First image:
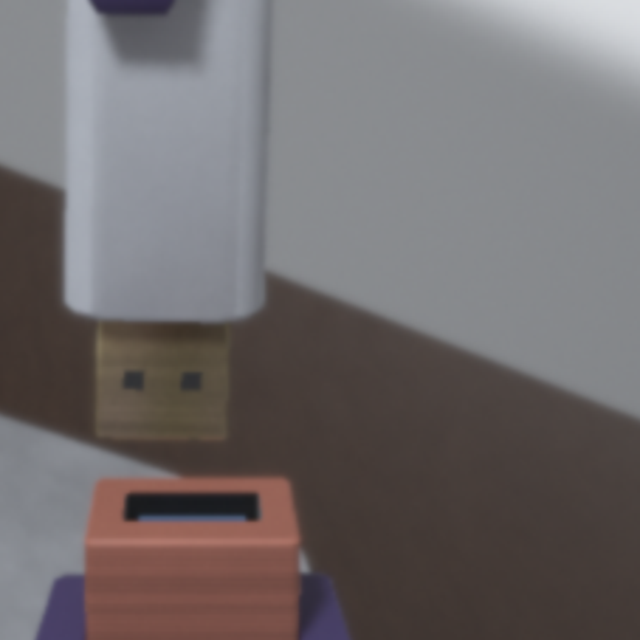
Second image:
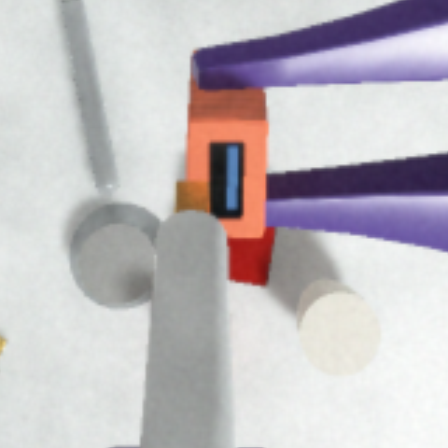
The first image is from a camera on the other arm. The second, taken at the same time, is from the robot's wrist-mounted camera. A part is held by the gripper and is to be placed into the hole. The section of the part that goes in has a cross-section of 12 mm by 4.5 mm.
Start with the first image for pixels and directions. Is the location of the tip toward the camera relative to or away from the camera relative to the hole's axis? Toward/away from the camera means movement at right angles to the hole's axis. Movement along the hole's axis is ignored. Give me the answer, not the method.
away
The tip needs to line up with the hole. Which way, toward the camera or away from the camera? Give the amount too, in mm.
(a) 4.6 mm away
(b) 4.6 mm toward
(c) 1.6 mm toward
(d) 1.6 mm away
b
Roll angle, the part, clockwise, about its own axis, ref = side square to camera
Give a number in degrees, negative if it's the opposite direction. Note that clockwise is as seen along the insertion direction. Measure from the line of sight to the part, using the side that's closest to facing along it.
1.1
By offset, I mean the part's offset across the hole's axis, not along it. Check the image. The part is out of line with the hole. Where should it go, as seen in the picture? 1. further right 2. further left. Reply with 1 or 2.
1
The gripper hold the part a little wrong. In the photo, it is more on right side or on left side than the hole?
Left side
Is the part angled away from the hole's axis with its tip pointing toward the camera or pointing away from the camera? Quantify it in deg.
away, 0.8°
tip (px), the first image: [162, 428]
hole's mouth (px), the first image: [192, 506]
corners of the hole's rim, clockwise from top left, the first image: [125, 492], [259, 491], [263, 520], [121, 521]
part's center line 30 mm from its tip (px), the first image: [168, 114]
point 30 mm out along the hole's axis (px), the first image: [192, 180]
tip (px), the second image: [191, 219]
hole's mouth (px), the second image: [226, 181]
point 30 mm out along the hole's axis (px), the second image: [228, 327]
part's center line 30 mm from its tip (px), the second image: [189, 377]
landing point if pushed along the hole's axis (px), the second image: [192, 198]
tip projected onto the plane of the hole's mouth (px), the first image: [162, 480]
